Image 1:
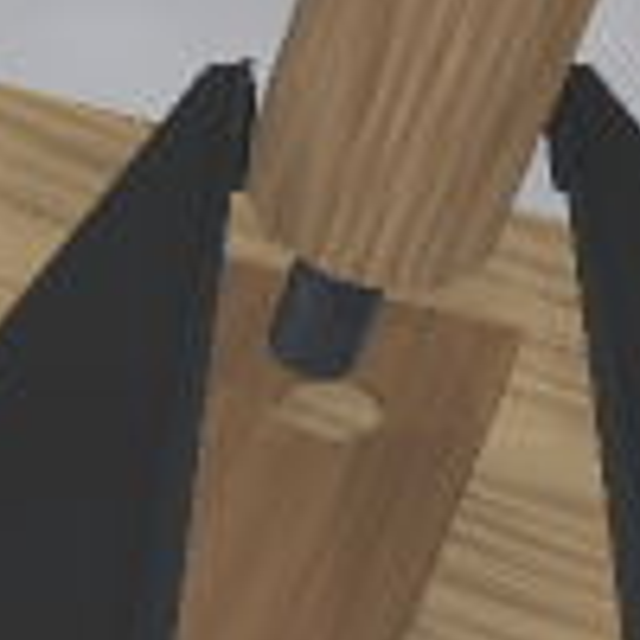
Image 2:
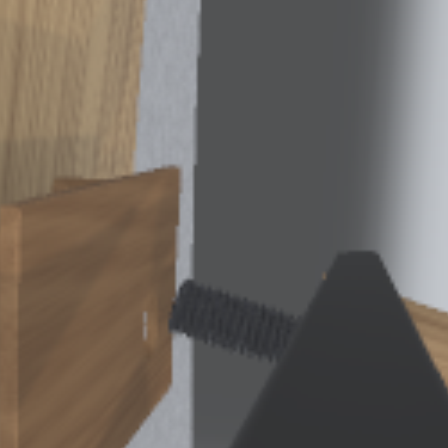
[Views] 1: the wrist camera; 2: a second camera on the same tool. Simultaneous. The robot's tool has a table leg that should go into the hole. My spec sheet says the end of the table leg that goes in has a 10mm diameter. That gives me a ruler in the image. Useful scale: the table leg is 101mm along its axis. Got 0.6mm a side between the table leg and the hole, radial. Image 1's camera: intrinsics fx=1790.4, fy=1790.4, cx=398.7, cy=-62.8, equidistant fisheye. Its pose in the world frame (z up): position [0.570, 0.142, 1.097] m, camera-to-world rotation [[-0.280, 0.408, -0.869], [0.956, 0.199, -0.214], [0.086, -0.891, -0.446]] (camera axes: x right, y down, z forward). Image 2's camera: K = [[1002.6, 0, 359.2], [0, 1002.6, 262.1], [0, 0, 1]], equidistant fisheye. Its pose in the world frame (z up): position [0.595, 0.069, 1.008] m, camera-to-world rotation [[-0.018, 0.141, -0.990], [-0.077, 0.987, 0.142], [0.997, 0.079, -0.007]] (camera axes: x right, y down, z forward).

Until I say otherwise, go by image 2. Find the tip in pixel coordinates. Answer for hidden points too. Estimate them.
(177, 305)

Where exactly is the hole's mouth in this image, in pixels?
(151, 326)

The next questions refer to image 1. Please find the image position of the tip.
(311, 348)

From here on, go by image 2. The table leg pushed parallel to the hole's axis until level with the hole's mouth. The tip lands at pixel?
(156, 303)

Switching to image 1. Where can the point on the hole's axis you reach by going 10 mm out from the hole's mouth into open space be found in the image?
(337, 328)

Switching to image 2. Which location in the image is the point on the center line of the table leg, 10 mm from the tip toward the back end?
(233, 323)

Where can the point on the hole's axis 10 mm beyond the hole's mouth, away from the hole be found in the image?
(210, 331)

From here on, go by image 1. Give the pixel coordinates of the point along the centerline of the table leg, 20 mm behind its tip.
(364, 211)

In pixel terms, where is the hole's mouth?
(330, 402)

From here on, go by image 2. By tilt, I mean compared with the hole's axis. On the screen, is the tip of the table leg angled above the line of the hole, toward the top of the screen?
Yes

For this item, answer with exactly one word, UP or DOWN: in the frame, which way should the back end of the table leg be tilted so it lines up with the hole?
UP

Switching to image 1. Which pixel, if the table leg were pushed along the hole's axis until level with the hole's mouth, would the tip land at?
(309, 375)

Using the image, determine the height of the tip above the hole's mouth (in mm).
4

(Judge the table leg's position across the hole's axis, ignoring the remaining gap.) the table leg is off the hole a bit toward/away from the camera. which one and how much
away, 4 mm

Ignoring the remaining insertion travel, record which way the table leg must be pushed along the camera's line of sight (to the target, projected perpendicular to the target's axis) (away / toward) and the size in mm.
Toward, 4 mm

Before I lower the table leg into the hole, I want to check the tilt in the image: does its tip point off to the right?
No
